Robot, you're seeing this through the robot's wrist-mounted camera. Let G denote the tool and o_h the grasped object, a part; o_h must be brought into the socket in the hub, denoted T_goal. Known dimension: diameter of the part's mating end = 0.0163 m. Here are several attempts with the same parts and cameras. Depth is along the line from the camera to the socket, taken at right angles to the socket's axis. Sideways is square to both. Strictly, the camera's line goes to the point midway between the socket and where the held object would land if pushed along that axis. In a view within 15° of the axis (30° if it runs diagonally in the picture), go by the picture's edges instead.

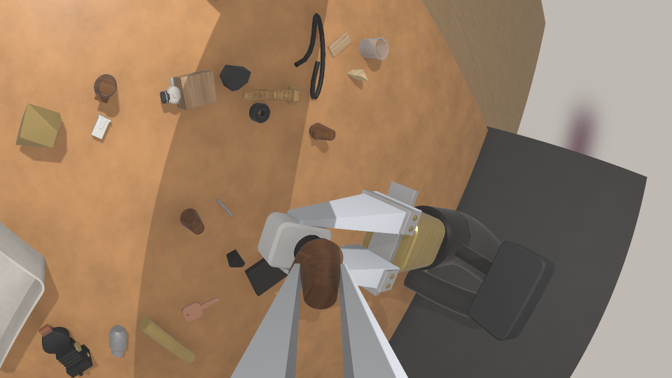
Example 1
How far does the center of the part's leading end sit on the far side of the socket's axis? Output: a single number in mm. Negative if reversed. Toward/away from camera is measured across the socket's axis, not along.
3.0
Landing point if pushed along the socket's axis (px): (316, 247)

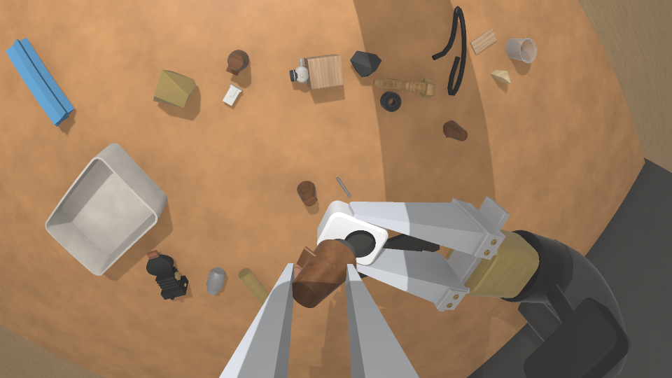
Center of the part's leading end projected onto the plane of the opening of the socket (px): (341, 245)

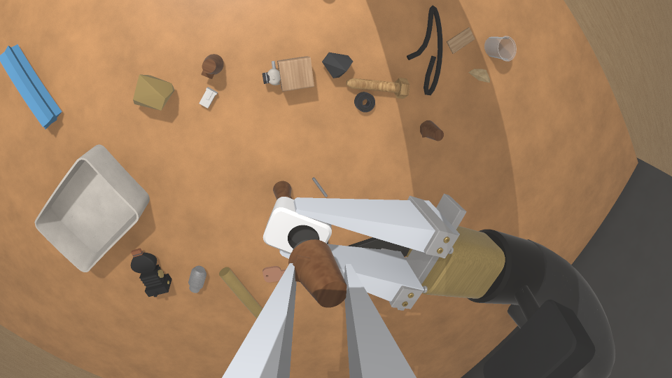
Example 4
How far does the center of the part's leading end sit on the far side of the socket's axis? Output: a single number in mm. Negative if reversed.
2.1
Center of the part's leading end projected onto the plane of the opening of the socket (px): (306, 242)

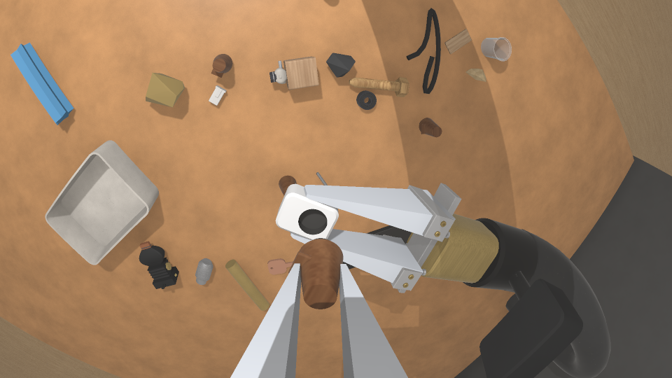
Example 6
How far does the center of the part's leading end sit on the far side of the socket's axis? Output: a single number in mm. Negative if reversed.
2.0
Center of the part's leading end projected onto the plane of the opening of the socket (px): (320, 225)

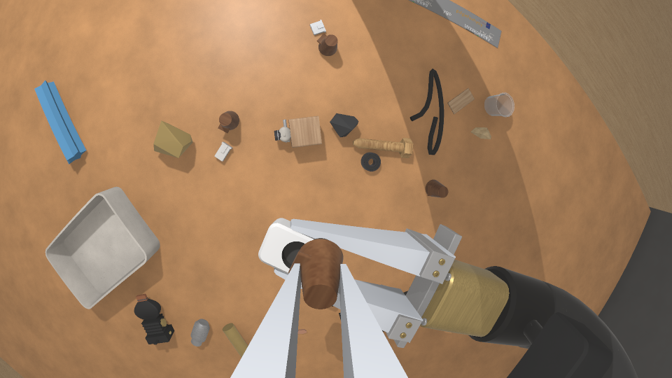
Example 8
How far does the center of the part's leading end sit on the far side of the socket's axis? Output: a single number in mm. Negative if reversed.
-10.2
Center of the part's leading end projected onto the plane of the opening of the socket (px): (321, 246)

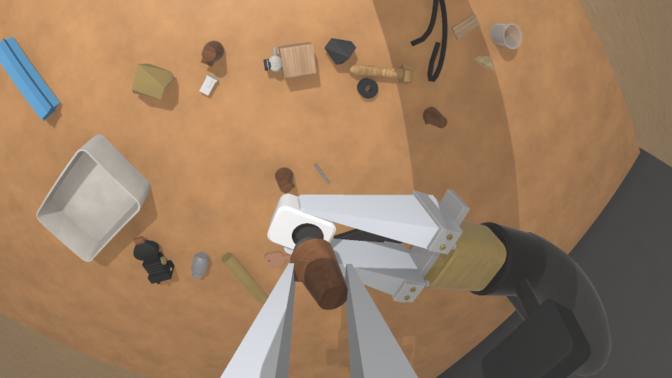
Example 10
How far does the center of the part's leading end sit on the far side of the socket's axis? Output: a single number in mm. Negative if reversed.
0.1
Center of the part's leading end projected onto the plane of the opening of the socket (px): (308, 237)

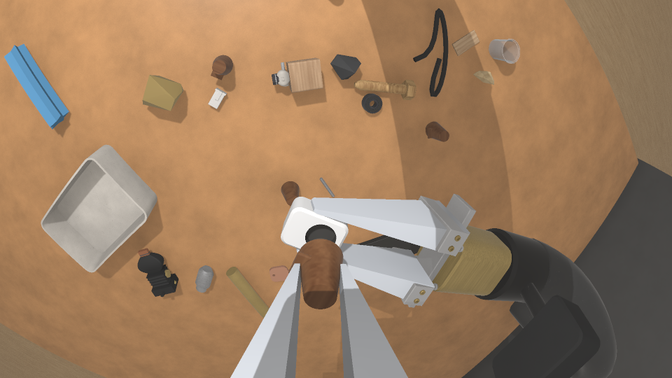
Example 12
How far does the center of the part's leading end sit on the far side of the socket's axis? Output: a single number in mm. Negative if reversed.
0.0
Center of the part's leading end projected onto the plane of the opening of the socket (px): (320, 238)

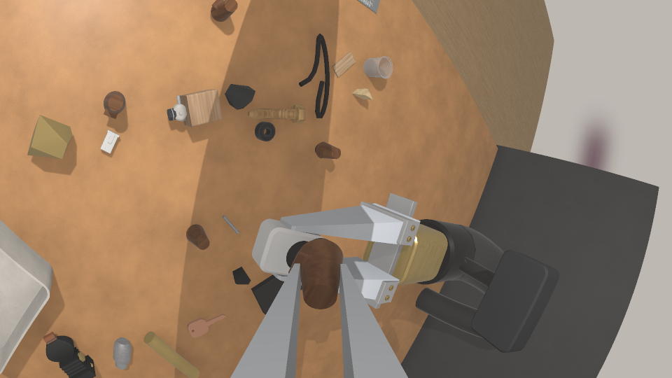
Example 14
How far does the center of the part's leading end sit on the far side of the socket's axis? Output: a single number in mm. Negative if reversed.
3.3
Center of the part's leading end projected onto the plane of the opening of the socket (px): (315, 246)
